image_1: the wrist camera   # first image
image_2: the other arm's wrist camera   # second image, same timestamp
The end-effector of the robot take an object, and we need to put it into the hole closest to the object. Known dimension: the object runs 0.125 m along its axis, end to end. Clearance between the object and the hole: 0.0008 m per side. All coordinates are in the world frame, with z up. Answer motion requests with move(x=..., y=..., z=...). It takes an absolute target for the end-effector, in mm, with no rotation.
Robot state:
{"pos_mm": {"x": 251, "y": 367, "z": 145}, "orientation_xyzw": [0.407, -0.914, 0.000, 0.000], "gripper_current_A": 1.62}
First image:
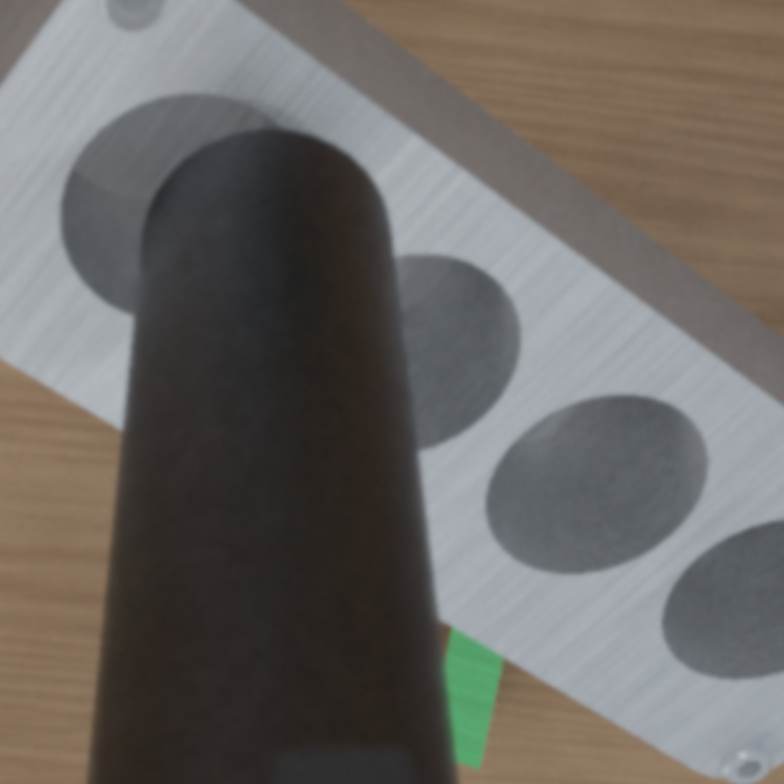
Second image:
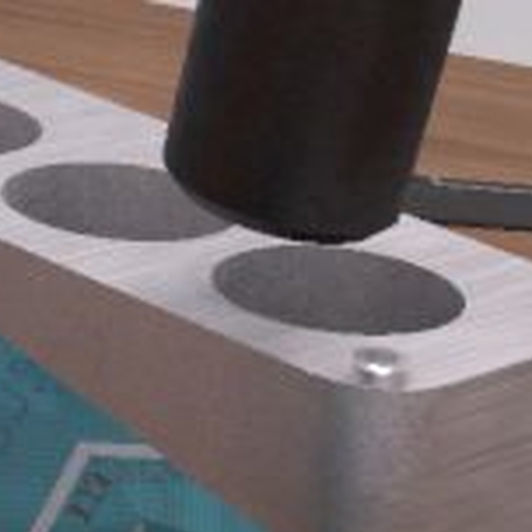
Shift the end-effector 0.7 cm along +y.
move(x=251, y=374, z=145)
